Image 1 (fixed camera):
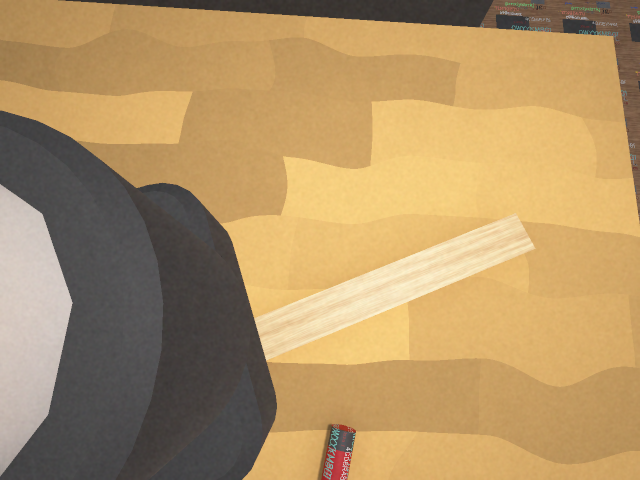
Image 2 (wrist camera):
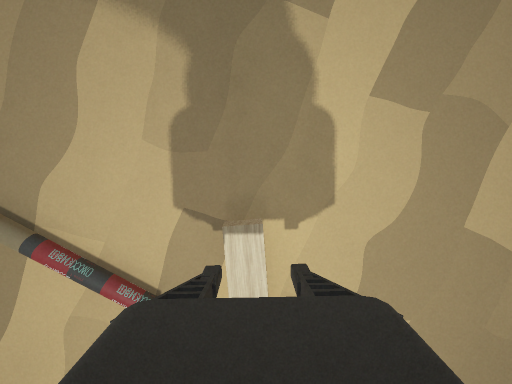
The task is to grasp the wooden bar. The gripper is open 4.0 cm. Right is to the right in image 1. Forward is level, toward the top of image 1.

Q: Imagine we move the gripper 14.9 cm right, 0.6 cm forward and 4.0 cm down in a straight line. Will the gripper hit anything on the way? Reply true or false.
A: true
